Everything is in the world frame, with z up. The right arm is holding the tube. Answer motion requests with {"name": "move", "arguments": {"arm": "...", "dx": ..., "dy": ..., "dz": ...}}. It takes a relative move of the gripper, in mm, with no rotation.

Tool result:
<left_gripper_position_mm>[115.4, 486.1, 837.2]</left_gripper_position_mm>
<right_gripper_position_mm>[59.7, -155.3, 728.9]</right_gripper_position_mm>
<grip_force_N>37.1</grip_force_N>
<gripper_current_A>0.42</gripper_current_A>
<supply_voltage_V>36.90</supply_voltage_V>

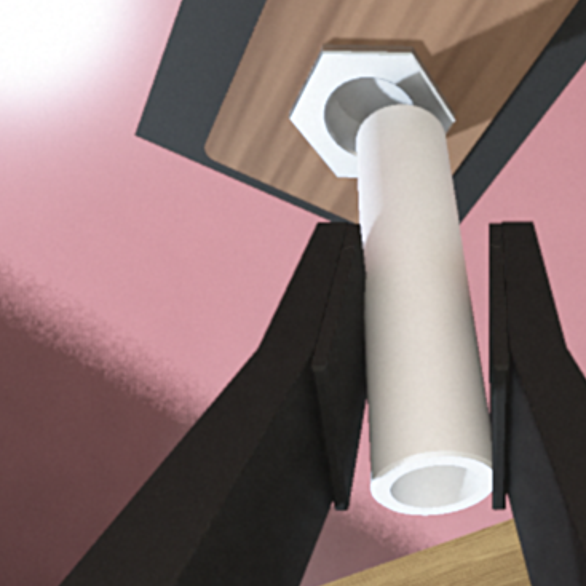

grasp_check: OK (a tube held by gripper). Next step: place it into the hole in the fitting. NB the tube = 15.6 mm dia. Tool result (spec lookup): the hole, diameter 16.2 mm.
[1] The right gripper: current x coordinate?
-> 59.7
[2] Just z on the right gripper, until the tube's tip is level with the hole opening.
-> {"name": "move", "arguments": {"arm": "right", "dx": 0.0, "dy": 0.0, "dz": -4.7}}
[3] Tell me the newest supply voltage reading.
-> 36.90 V
